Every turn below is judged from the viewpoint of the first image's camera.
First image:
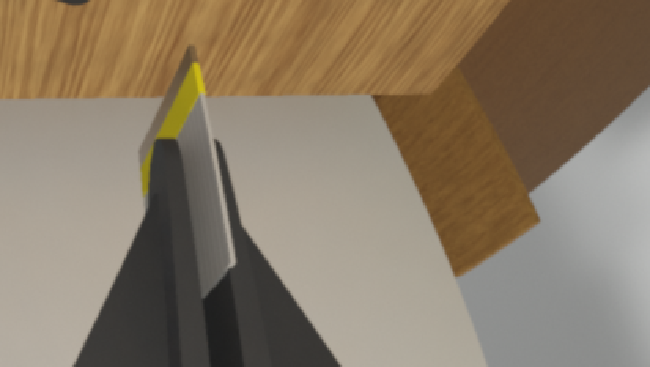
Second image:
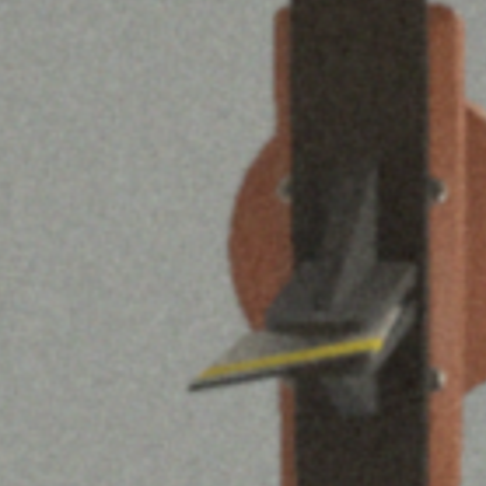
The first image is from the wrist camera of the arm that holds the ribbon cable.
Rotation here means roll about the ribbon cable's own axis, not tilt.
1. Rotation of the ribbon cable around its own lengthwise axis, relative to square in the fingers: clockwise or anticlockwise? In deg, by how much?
clockwise, 11.5°

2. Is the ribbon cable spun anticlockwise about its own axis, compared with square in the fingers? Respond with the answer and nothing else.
no

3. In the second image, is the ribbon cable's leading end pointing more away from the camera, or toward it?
toward
